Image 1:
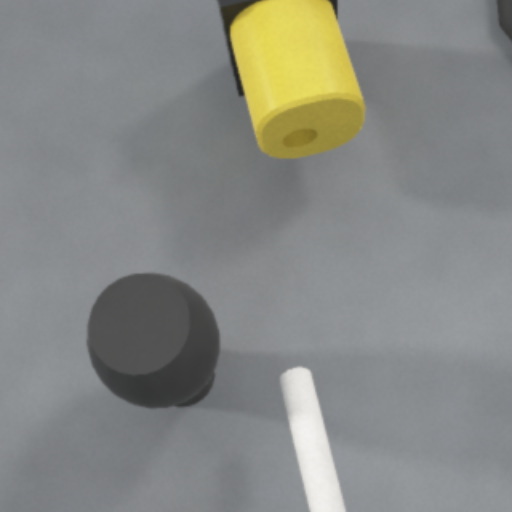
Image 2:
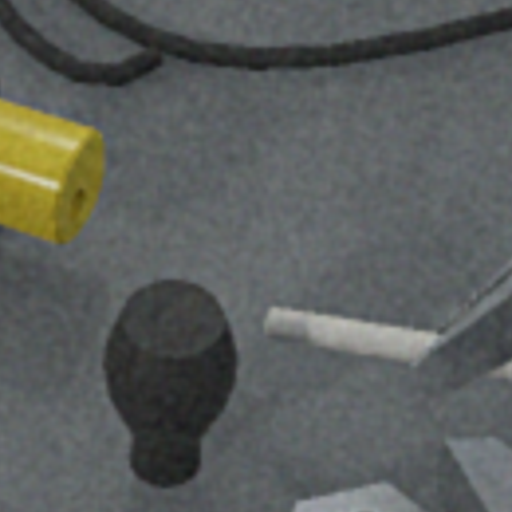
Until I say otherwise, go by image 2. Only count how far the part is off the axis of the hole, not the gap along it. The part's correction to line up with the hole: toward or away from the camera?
Away
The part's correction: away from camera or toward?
Away from the camera.
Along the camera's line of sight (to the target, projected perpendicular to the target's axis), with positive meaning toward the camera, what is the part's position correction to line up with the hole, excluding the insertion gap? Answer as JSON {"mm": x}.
{"mm": -9}
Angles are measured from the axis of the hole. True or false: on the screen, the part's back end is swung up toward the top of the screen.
True
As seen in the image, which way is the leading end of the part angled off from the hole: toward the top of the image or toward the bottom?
bottom
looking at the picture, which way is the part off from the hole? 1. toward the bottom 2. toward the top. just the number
1
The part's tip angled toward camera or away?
away
